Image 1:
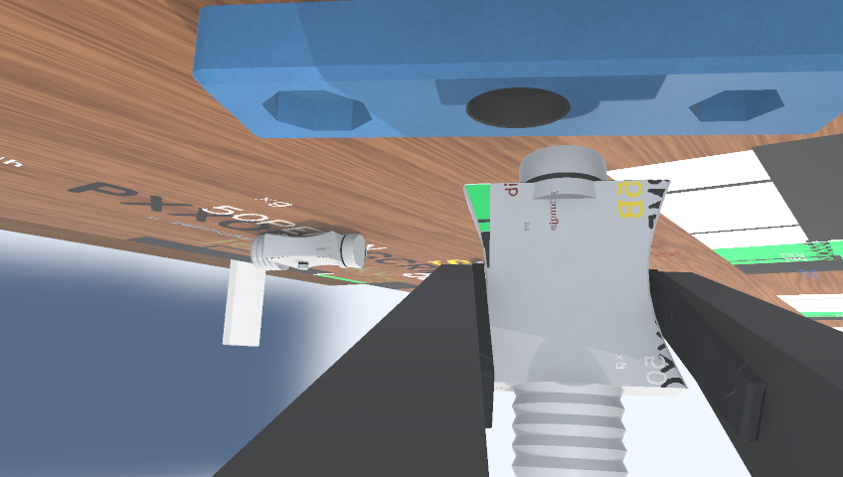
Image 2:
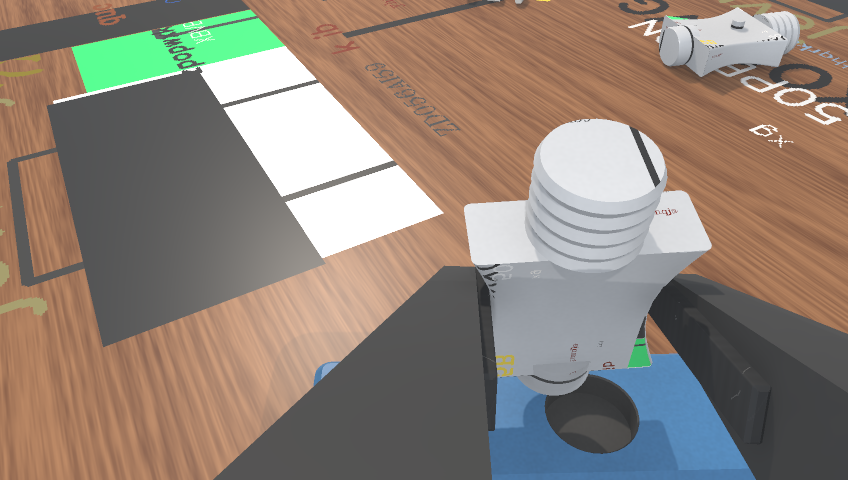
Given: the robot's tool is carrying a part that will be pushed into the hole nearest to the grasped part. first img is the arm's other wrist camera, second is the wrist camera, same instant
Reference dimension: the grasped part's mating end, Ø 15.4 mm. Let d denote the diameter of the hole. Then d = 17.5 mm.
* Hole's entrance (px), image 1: [517, 109]
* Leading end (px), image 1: [562, 164]
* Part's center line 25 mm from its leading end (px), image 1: [565, 298]
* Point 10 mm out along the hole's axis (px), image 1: [516, 164]
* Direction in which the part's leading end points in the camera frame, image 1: [0.05, -0.94, 0.33]
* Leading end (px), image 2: [549, 361]
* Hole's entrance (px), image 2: [591, 411]
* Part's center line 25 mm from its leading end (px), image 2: [568, 285]
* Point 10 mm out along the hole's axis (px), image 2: [599, 380]
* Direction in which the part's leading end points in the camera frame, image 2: [0.02, 0.65, 0.76]
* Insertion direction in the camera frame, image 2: [0.02, 0.75, 0.66]
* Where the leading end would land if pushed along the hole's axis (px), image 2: [544, 385]
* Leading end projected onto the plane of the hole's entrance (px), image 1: [562, 122]
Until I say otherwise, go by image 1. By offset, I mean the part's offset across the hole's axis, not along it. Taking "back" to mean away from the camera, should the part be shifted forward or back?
forward
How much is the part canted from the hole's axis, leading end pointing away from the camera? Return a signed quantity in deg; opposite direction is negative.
9
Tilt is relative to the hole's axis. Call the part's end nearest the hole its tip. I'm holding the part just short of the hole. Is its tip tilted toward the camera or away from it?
Away from the camera.
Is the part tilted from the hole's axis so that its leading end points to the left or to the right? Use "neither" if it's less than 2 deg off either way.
neither
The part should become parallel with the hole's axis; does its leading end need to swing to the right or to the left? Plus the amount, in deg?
Right, 1 deg
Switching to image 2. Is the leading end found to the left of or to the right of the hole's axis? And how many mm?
Left, 10 mm
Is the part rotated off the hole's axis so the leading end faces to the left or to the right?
Left
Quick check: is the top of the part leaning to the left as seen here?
No.
